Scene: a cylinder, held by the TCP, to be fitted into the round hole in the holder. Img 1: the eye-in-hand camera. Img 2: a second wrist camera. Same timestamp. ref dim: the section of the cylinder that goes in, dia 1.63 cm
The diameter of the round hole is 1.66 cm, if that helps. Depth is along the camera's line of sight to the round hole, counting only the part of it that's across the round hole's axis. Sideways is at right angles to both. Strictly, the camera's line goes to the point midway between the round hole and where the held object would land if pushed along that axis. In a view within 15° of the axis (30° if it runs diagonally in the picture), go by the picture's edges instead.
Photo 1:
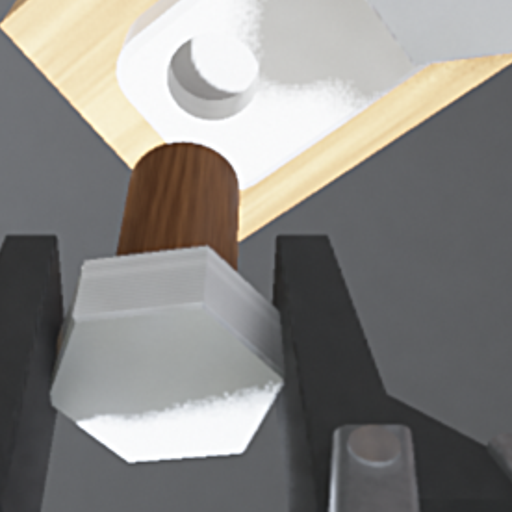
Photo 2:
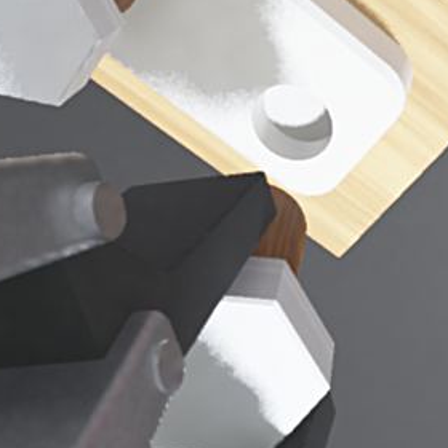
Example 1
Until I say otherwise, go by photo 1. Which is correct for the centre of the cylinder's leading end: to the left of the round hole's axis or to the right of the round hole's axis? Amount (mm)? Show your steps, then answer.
Leading end at (185, 183), round hole at (212, 78)
Gap along the axis ≈ 35.6 mm
Pushed straight in, it lands at (197, 90)
Its miss has a component of 13.1 px to the left
Scale that way ≈ 5.64 px/mm
Offset = 13.1 / 5.64 = 2.3 mm
Final answer: 2.3 mm left
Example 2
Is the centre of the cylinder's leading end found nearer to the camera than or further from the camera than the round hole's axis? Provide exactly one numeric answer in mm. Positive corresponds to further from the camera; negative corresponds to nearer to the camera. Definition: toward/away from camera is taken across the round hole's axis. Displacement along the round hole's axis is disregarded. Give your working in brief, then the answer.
Photo 1: leading end at (185, 183), round hole at (212, 78)
Photo 2: leading end at (257, 222), round hole at (292, 124)
Let g be the gap along the axis, d the offset away from photo 1's camera, and s the offset to the right in photo 1
s ≈ -2.3 mm
In photo 1 it looks 15.6 mm out along the axis: 0.37 g + 0.93 d + 0.02 s = 15.6
In photo 2 it looks 16.9 mm out along the axis: 0.47 g - 0.54 d - 0.7 s = 16.9
Solving: g = 35.6 mm, d = 2.7 mm
Final answer: 2.7
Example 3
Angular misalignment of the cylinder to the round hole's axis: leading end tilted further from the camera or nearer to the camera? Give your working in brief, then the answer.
Leading end at (185, 183)
30 mm back along its center line: (169, 326)
If it were straight, that would be at (169, 299)
The difference has a component of 27.6 px further from the camera
At about 6.64 px/mm, that's 27.6 / 6.64 = 4.2 mm
Its tail end leans asin(4.2 / 30) = 8° that way, so its leading end points nearer to the camera
Final answer: nearer
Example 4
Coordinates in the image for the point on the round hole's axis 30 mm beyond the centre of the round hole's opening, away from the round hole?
(204, 153)
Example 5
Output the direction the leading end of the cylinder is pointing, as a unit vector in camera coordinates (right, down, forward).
[0.07, -0.65, 0.76]
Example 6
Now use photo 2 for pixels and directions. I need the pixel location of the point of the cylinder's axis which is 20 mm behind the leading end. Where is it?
(237, 289)
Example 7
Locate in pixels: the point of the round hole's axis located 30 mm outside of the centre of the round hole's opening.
(249, 194)
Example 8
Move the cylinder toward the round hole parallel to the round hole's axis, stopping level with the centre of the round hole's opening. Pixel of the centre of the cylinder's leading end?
(307, 134)
